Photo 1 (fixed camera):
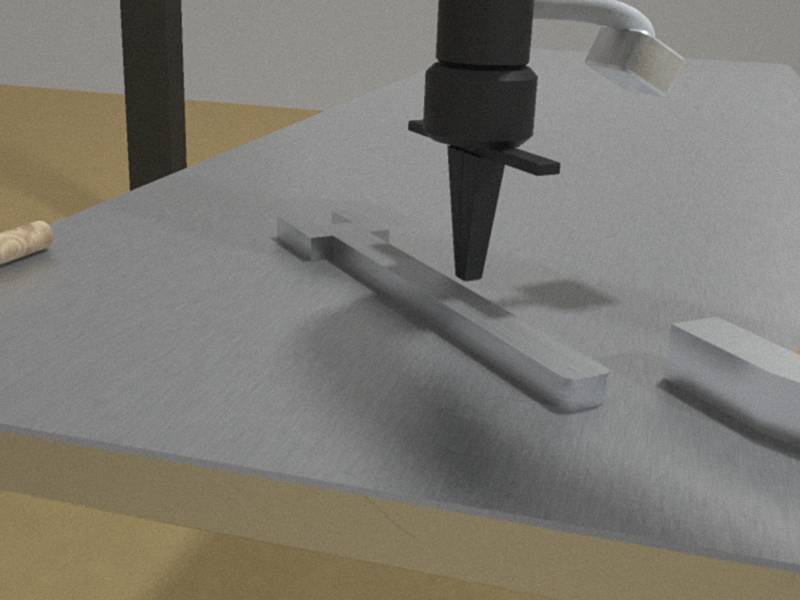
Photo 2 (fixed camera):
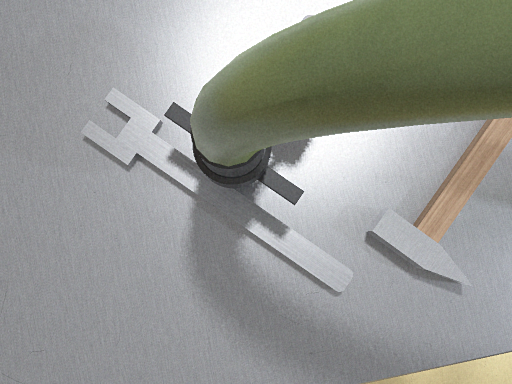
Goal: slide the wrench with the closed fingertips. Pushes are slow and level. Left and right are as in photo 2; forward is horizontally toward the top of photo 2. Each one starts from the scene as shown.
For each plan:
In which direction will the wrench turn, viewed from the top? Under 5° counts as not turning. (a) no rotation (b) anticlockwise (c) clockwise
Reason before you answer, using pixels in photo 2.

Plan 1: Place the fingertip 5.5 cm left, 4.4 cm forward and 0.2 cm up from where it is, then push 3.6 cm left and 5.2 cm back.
Center of mass: (210, 188)
Path: (179, 119) to (140, 173)
Looking along the push, its line passes 6.1 cm right of the center of mass.
Pushing on the right turns it counterclockwise.
Answer: b

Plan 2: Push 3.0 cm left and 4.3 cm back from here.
Center of mass: (210, 188)
Path: (236, 165) to (204, 211)
Looking along the push, its line passes 0.9 cm left of the center of mass.
Pushing on the left turns it clockwise.
Answer: c

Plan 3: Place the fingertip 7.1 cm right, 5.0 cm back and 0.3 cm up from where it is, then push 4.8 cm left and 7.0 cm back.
Center of mass: (210, 188)
Path: (312, 218) to (261, 293)
Looking along the push, its line passes 9.6 cm left of the center of mass.
Pushing on the left turns it clockwise.
Answer: c

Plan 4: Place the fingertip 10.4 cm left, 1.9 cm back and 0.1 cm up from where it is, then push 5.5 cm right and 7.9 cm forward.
Center of mass: (210, 188)
Path: (126, 186) to (185, 103)
Looking along the push, its line passes 6.6 cm left of the center of mass.
Pushing on the left turns it clockwise.
Answer: c
